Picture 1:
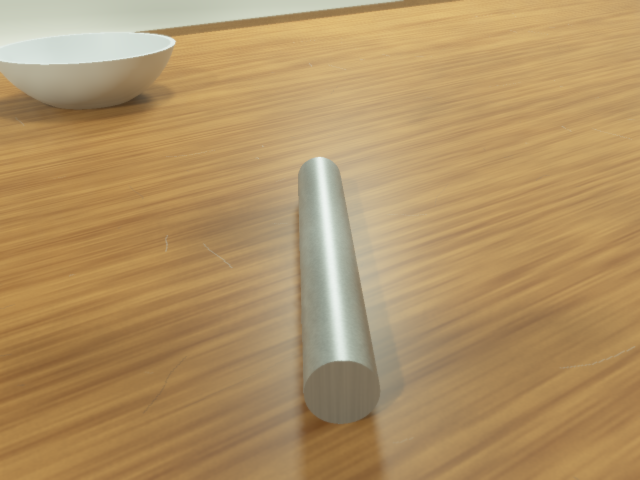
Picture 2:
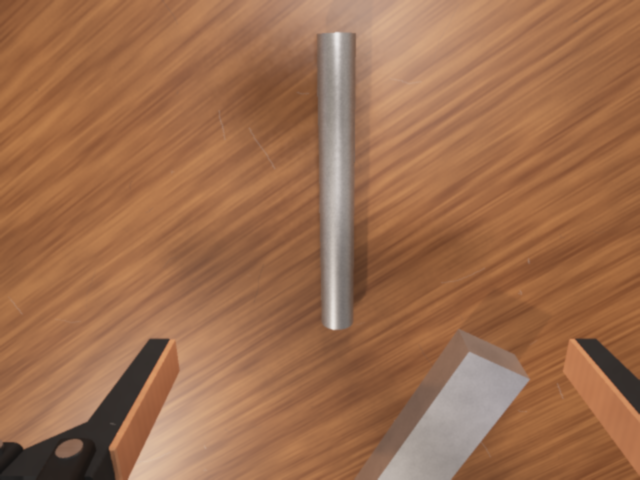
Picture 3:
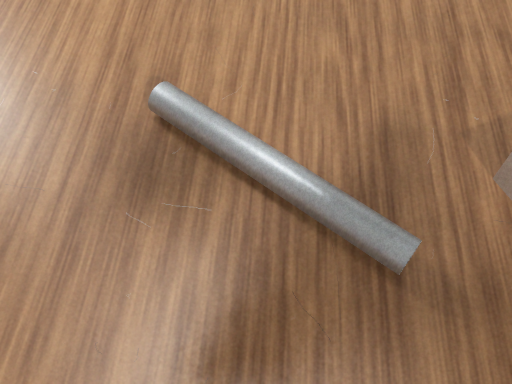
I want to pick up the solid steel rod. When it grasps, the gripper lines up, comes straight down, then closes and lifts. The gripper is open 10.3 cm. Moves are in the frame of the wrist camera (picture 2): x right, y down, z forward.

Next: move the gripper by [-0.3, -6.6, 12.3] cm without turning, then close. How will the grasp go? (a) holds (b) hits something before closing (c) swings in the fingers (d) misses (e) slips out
a

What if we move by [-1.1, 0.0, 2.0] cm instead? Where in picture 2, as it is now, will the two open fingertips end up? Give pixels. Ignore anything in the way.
[162, 339] and [496, 339]

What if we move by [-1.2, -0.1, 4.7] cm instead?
[182, 322] and [465, 321]

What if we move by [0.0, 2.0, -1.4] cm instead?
[160, 451] and [596, 454]

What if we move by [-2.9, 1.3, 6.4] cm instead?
[151, 349] and [409, 349]

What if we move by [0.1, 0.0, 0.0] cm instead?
[180, 354] and [567, 355]

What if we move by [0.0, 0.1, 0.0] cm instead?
[178, 358] and [565, 358]
